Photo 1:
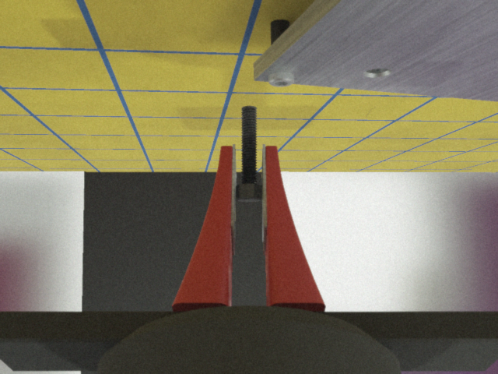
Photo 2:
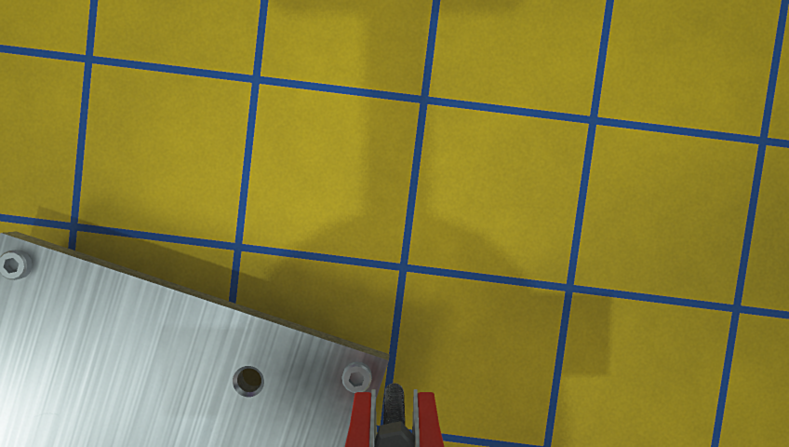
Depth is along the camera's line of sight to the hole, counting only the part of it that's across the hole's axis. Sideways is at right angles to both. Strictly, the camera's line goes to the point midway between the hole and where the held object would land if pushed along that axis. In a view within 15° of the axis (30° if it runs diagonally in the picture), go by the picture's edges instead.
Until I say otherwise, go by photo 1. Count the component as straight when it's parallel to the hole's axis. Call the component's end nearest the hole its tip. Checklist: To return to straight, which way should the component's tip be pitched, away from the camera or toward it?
The tip should be pitched 2° toward the camera.
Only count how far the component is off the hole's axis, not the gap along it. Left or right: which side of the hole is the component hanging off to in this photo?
left
